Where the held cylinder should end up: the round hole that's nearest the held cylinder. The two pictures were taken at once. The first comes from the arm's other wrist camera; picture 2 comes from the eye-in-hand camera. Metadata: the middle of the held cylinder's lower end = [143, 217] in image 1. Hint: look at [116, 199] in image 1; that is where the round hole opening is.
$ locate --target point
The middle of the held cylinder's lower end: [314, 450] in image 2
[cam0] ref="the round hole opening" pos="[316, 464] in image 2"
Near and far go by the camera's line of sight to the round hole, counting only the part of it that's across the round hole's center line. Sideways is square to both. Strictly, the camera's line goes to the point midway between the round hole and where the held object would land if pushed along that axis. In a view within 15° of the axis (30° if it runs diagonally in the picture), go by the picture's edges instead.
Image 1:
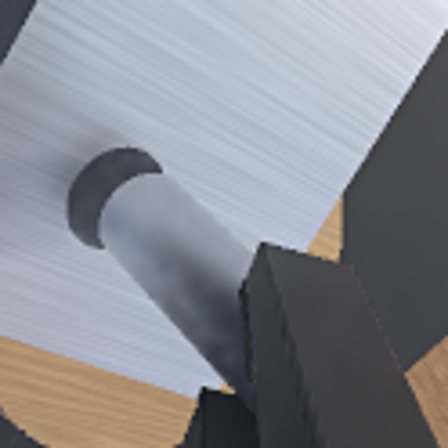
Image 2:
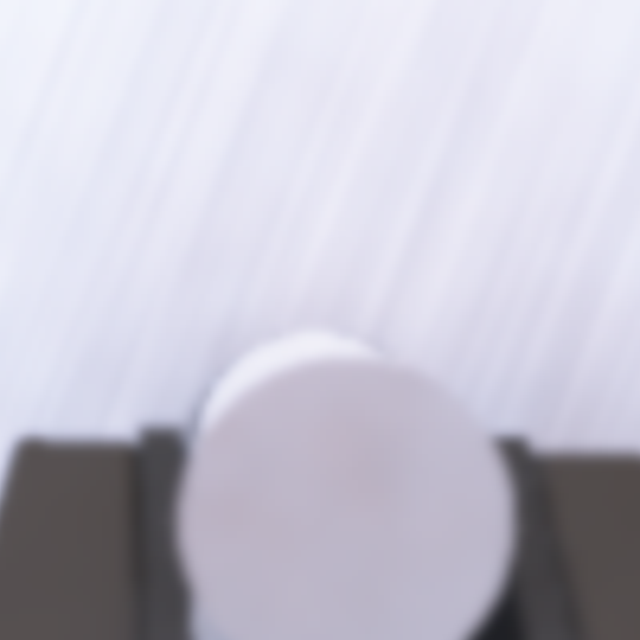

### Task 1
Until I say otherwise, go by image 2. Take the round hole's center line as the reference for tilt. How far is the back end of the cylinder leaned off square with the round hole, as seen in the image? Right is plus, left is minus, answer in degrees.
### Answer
3.1°
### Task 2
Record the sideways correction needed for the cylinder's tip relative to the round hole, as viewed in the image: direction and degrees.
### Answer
Right, 3.1°
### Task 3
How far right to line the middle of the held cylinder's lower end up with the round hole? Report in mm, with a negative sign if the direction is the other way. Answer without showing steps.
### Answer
-0.1
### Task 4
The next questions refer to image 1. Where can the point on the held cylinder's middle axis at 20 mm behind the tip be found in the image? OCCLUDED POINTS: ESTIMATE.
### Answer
[222, 298]
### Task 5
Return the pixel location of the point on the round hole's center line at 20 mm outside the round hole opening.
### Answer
[194, 269]
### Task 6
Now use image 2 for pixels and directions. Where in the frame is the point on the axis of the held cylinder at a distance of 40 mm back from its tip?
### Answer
[339, 506]
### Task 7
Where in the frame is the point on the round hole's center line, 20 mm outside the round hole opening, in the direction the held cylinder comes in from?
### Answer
[304, 488]
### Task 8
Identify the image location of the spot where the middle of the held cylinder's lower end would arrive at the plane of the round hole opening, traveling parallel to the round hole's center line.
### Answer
[317, 445]
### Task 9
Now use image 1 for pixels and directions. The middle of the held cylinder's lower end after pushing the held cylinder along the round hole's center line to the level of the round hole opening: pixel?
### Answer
[123, 199]
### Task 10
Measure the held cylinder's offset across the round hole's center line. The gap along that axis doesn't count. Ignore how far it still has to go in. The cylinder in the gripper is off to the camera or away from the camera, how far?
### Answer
Away from the camera, 0.9 mm.
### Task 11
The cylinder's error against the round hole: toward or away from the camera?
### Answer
Away
